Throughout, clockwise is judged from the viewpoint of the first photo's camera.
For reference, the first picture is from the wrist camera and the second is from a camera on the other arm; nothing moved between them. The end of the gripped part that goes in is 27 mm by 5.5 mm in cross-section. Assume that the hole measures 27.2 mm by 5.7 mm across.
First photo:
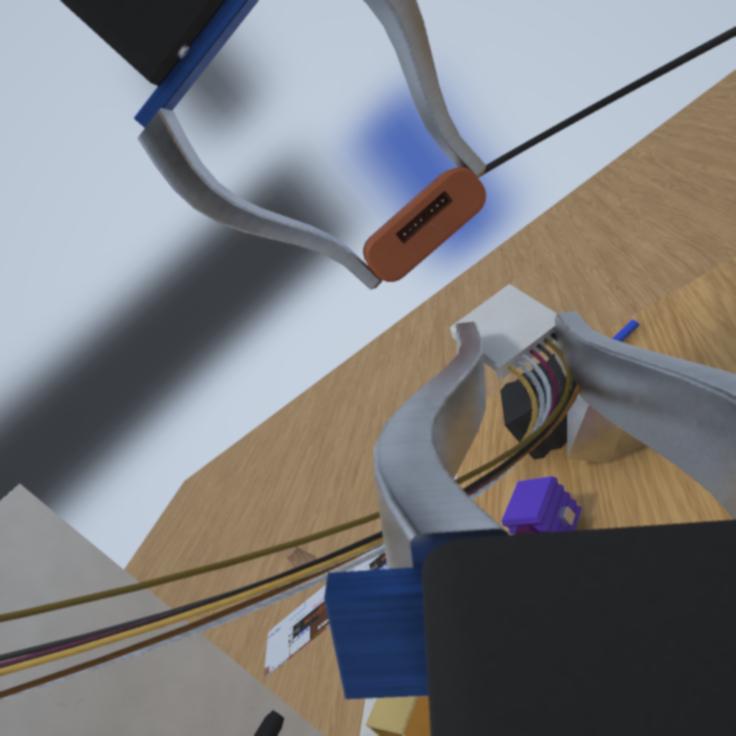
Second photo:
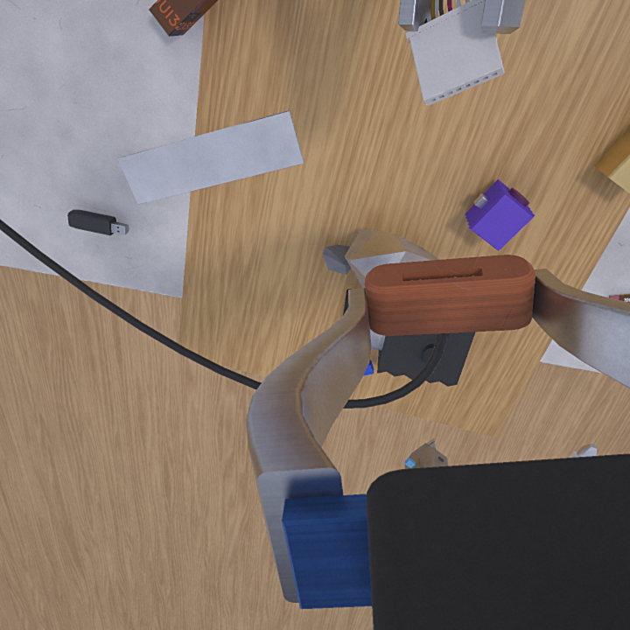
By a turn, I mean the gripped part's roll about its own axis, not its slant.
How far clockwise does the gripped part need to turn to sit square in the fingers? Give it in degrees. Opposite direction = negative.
11
